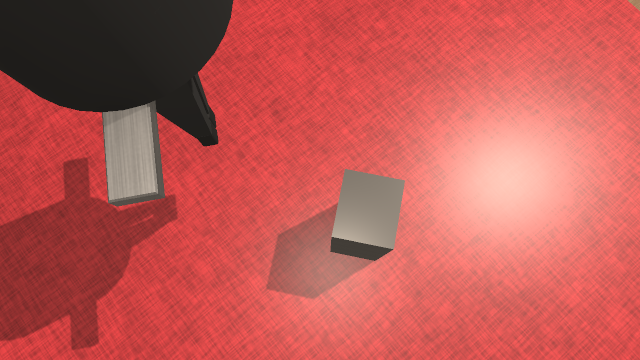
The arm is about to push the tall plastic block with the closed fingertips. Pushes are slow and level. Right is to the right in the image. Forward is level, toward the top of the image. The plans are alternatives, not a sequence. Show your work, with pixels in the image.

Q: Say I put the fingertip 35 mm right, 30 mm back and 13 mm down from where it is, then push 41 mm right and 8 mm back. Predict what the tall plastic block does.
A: Center of mass: [362, 221]
Path: [279, 194] to [360, 210]
The push is 77 mm up, and the edge of the base is 15 mm past the center of mass.
Tipping takes table friction over about 0.2, and most tables have more.
Answer: It starts to tip over.

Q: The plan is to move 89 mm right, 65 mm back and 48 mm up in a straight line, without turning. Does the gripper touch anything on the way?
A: Path of the gripper's tip: [209, 130] to [411, 254]
Height above the table: 90 mm to 138 mm
Nothing is in the way.
Answer: No.
